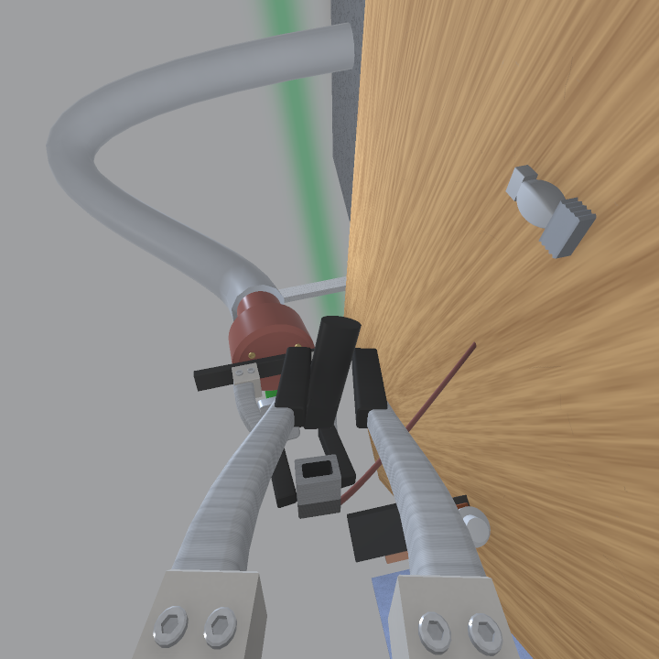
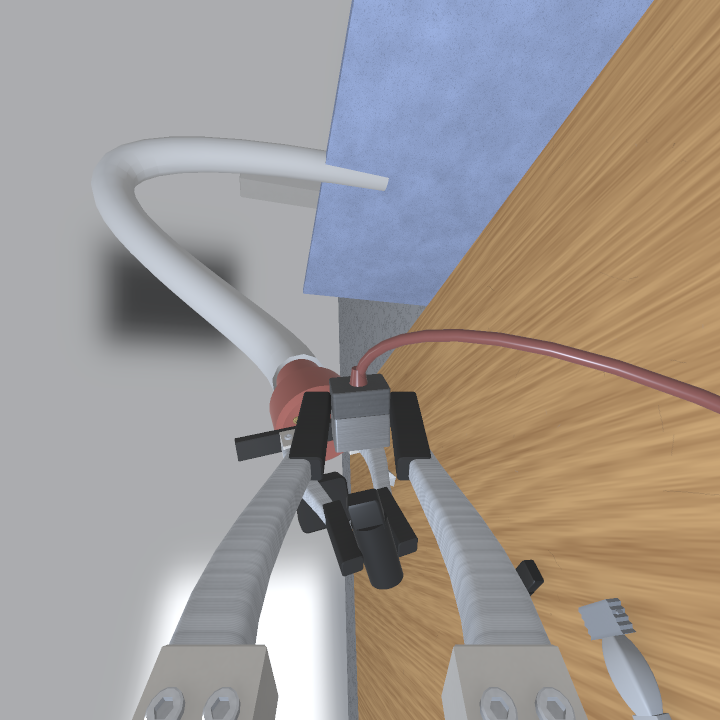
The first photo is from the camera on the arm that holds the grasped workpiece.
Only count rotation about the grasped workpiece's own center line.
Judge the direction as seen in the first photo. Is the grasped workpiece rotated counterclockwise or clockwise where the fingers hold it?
Counterclockwise
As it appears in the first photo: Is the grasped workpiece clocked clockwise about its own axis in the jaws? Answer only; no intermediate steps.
No
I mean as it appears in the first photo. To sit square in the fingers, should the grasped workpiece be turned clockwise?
Yes
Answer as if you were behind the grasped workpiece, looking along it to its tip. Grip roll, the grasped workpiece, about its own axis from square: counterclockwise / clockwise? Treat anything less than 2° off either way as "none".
Counterclockwise
